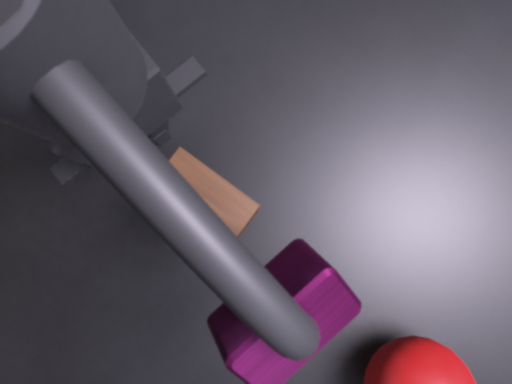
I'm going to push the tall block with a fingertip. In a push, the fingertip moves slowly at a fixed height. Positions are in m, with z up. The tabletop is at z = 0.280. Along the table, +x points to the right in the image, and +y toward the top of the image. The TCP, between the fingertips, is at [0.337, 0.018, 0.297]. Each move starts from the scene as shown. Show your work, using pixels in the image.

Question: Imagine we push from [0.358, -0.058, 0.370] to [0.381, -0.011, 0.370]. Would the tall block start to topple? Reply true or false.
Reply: Center of mass: [217, 200]
Path: [158, 292] to [216, 175]
The push is 0.090 m up, and the edge of the base is 0.009 m past the center of mass.
Tipping takes table friction over about 0.1, and most tables have more.
Answer: true

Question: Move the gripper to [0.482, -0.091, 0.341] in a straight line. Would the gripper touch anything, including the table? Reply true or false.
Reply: Path of the gripper's tip: [154, 141] to [436, 353]
Height above the table: 0.017 m to 0.061 m
After 0.021 m, the body of the gripper hits the tall block at [187, 154].
Answer: true
